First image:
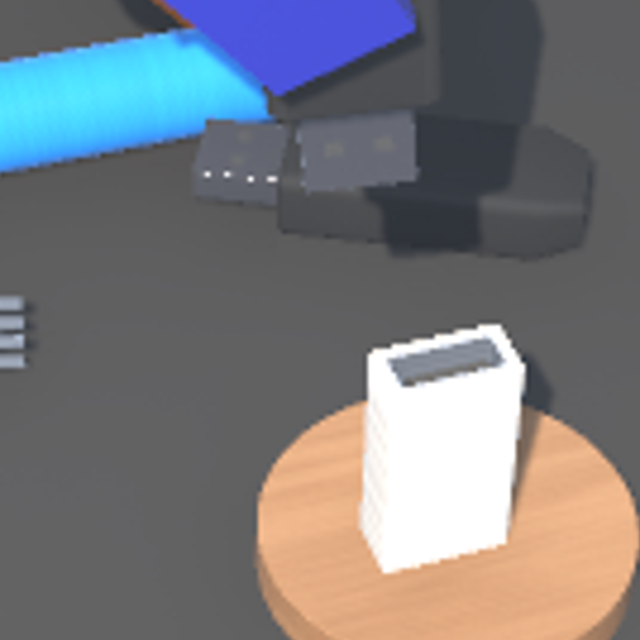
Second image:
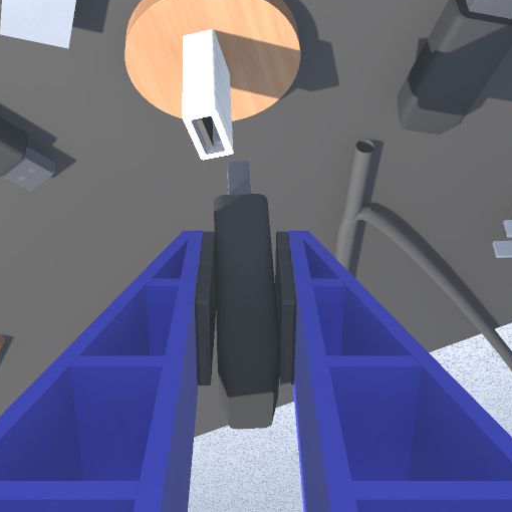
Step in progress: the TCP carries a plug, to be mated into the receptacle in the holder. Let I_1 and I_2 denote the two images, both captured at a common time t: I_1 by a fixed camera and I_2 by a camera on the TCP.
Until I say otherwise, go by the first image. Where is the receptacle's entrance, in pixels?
[446, 362]
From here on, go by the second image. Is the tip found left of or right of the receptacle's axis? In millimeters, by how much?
6.2 mm right
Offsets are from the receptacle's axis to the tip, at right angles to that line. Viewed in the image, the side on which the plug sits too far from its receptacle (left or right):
Right
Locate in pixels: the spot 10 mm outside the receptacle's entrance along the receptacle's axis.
[209, 168]
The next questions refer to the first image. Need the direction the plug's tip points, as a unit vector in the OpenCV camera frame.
[0.05, 0.71, 0.71]
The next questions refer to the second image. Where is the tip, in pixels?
[238, 181]
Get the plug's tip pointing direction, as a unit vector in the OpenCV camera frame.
[-0.04, -0.77, 0.64]
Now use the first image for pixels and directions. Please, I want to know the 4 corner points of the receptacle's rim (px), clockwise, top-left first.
[386, 359], [490, 336], [506, 364], [402, 388]
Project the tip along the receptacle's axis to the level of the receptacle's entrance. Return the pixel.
[352, 328]
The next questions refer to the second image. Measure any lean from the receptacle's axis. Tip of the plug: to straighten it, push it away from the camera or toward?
Toward
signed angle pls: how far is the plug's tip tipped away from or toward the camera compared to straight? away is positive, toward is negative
+5°
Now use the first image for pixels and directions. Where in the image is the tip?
[359, 174]
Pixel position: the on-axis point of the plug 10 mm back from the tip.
[354, 100]
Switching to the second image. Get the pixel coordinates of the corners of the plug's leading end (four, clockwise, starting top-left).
[227, 160], [249, 160], [249, 200], [228, 201]
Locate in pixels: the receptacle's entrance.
[208, 135]
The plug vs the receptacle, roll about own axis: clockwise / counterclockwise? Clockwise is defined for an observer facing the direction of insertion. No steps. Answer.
Clockwise
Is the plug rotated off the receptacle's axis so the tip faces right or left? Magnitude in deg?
0°
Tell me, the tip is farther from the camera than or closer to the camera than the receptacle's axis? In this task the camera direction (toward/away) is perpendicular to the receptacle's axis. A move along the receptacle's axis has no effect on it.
Closer
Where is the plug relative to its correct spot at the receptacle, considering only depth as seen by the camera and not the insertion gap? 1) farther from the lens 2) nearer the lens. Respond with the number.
2
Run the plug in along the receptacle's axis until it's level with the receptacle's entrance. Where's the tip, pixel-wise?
[234, 104]
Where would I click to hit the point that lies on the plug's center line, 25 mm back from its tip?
[243, 276]
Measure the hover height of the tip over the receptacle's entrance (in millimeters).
22.3
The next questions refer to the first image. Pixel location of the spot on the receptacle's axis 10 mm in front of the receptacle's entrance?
[451, 295]
